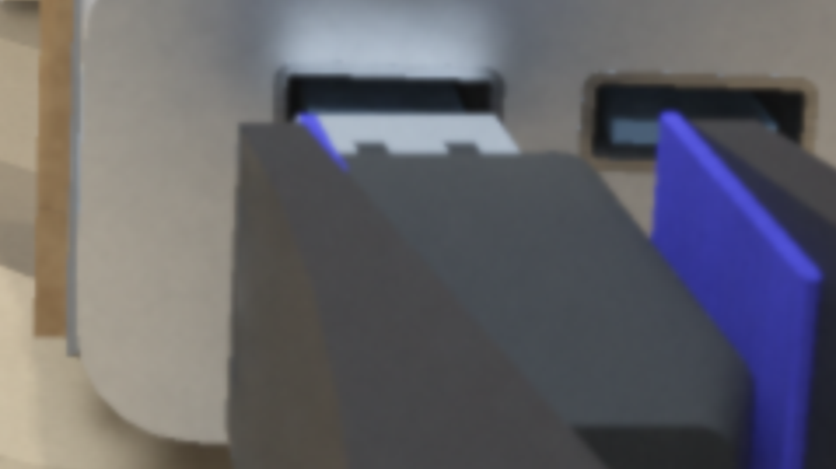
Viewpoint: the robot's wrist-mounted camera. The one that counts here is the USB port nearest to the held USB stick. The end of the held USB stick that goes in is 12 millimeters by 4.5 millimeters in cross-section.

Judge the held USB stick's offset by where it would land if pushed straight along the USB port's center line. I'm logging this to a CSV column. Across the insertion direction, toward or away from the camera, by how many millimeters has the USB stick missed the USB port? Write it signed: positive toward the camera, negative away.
-0.9
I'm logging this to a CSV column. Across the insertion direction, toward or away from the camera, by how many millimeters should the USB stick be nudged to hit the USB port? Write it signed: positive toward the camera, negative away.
0.9
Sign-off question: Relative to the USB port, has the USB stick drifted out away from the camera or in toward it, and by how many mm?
Out away from the camera, 0.9 mm
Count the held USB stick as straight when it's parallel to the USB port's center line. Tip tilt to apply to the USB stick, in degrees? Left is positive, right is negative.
-6°
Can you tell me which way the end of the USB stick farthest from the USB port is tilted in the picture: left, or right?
Right
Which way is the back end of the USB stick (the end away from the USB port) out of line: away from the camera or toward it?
Away from the camera
